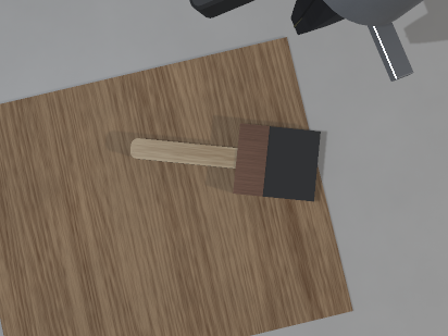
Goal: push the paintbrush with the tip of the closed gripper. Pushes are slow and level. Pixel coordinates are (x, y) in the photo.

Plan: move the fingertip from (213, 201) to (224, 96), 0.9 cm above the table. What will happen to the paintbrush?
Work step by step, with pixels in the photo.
In the photo, it goes mostly up.
The center of mass is at (246, 159).
The push's line passes left of the center of mass.
Pushing up, left of the center of mass, turns it clockwise.
Answer: It slides, and turns clockwise by about 50° (seen from above).
